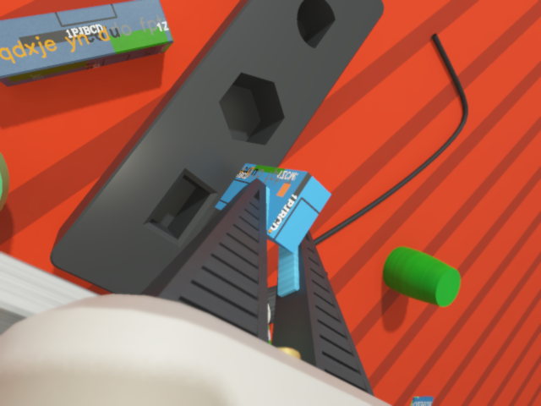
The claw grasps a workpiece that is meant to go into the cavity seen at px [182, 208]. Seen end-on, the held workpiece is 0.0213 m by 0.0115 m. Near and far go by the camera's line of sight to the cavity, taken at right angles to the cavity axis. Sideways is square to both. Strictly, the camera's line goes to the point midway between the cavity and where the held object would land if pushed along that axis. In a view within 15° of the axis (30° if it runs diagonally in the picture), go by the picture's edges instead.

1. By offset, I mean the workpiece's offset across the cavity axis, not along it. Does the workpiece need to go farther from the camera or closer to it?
Closer to the camera, by 14.9 mm.
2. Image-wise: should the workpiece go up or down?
Down
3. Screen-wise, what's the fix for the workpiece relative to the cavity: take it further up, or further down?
Take it further down on the screen.
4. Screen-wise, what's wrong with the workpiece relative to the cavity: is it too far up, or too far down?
It's too far up on the screen.
